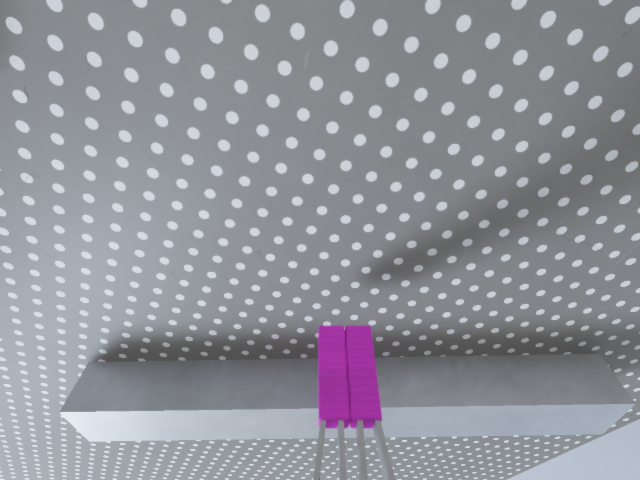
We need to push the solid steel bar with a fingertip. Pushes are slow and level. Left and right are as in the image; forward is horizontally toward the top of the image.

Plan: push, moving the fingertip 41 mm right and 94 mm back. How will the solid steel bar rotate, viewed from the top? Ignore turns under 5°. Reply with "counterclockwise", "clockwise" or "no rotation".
clockwise

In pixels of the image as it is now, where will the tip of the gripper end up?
(410, 435)

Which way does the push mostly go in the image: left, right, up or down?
down

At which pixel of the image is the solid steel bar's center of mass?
(342, 397)

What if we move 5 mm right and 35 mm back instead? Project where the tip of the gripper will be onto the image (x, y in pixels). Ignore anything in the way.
(352, 379)

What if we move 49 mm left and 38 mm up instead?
(189, 434)

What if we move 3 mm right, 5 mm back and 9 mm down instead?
(350, 320)

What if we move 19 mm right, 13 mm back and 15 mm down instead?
(382, 321)

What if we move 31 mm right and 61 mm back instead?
(400, 406)

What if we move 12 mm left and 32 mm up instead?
(312, 414)
